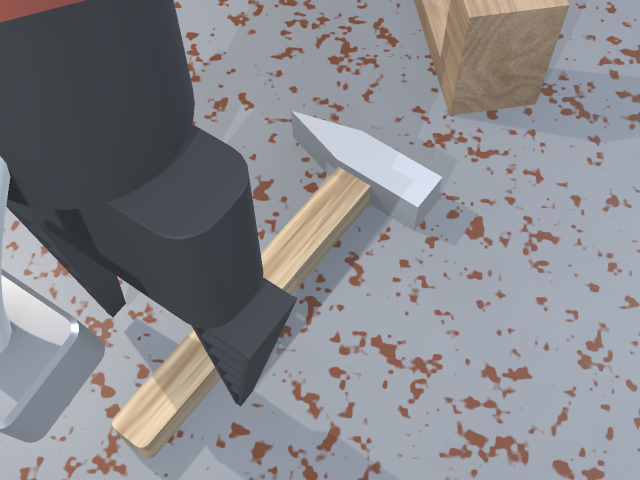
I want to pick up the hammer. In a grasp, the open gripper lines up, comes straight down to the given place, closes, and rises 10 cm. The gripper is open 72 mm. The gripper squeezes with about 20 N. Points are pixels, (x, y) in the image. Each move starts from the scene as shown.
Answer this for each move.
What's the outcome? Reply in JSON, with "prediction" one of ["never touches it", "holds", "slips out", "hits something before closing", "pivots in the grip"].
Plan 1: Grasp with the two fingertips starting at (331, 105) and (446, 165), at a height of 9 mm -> {"prediction": "never touches it"}
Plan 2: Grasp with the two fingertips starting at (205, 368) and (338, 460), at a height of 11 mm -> {"prediction": "hits something before closing"}
